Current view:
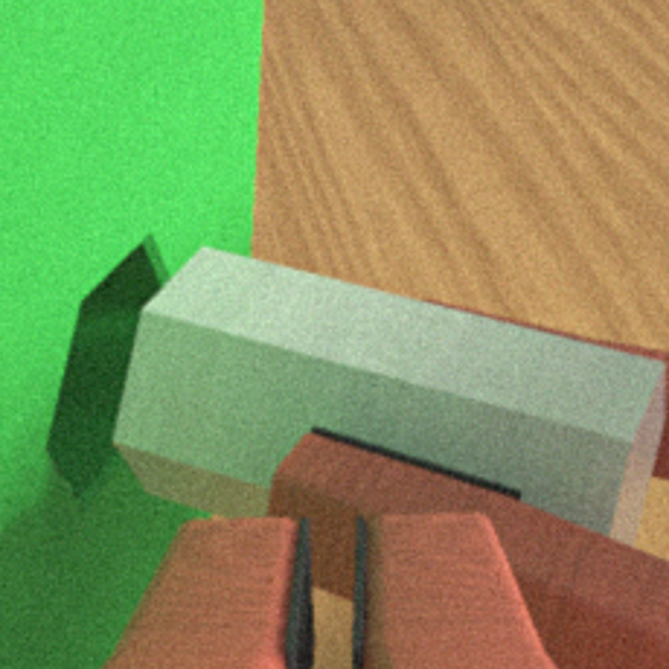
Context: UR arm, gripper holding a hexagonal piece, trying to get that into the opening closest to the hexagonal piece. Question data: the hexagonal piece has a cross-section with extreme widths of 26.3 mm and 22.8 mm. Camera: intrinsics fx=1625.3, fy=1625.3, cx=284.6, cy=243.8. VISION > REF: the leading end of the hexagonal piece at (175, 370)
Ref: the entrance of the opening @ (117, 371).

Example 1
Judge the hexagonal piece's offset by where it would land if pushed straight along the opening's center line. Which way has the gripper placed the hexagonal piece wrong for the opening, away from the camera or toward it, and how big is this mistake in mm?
Toward the camera, 2 mm.

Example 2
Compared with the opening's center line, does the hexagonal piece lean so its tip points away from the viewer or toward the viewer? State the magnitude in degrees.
Away, 2 deg

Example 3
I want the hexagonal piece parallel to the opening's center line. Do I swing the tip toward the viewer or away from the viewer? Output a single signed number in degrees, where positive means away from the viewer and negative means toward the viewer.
-2
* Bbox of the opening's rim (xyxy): [54, 248, 173, 494]
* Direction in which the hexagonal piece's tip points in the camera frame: [-0.91, -0.23, 0.34]
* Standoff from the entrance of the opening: 7 mm
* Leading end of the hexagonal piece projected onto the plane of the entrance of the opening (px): (117, 353)
